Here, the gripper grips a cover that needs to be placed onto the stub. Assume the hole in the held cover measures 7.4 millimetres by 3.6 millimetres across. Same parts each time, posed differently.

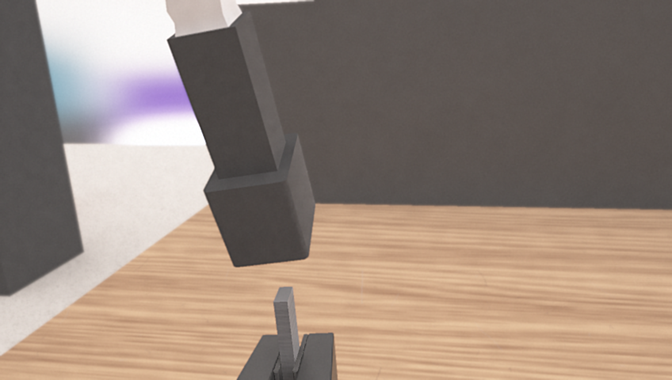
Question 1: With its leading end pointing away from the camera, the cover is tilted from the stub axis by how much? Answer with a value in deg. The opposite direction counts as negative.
+16
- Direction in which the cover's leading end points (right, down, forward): [0.18, 0.83, 0.53]
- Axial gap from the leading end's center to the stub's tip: 14.8 mm

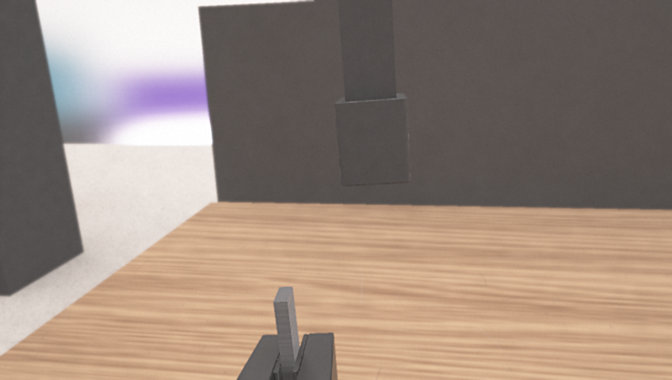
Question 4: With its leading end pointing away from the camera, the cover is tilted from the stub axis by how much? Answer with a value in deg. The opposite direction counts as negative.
0
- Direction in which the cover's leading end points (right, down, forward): [0.08, 0.96, 0.26]
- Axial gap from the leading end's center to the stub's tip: 22.1 mm

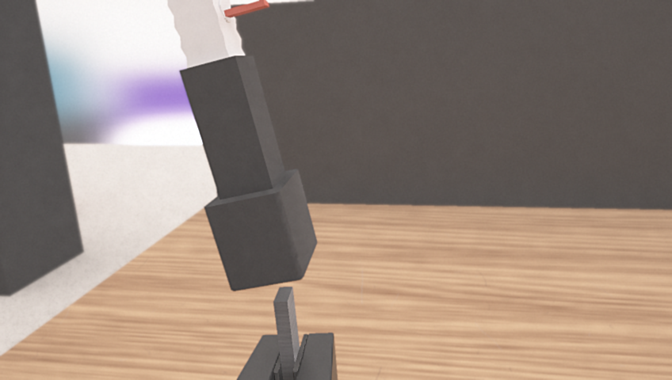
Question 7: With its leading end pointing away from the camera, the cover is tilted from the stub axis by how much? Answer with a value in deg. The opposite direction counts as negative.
-2
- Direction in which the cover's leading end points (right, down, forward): [0.23, 0.94, 0.24]
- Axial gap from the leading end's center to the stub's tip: 7.8 mm

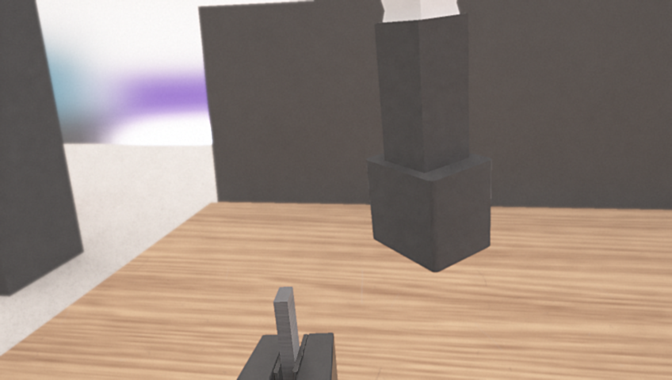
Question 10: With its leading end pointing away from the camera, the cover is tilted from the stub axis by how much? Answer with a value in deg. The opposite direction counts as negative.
+7
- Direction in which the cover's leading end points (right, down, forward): [0.11, 0.93, 0.36]
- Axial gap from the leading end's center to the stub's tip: 11.6 mm

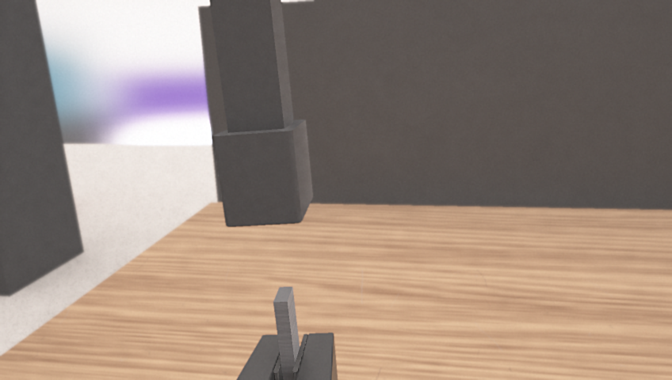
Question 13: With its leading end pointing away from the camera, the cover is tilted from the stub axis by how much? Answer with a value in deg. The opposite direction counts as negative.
0
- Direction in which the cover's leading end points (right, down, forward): [0.08, 0.96, 0.25]
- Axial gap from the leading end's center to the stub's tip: 19.0 mm

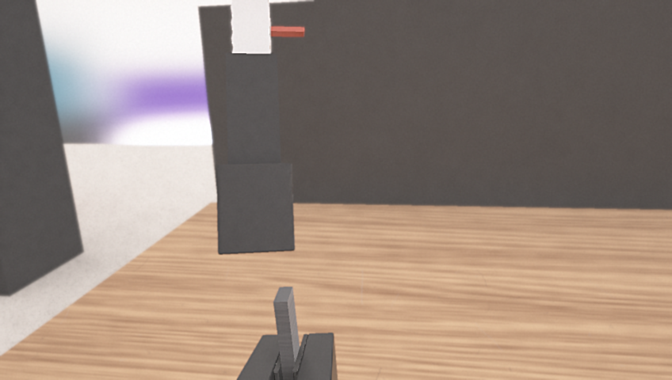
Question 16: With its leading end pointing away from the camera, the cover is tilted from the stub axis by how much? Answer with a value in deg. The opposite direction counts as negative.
-21
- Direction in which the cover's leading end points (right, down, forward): [0.05, 0.99, -0.12]
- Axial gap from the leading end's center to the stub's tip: 10.1 mm

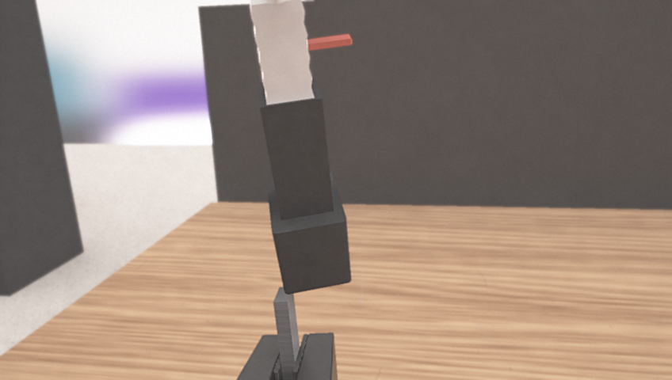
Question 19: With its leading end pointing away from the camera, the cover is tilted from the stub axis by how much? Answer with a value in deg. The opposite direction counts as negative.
+20
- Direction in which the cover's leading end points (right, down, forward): [0.08, 0.82, 0.57]
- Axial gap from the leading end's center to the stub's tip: 4.0 mm

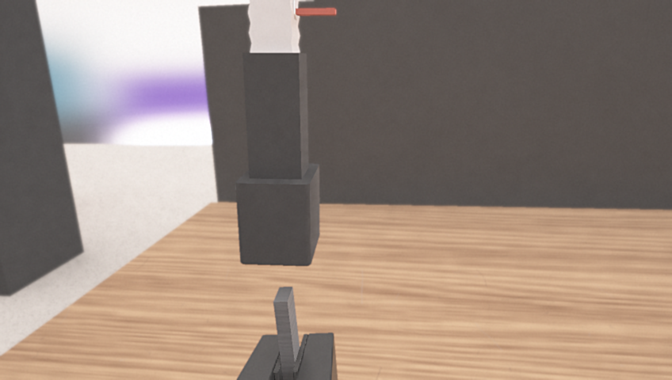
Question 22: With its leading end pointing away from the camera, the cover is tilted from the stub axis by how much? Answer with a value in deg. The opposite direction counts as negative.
+2
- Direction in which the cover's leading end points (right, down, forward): [0.00, 0.96, 0.27]
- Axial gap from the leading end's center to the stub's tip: 8.6 mm
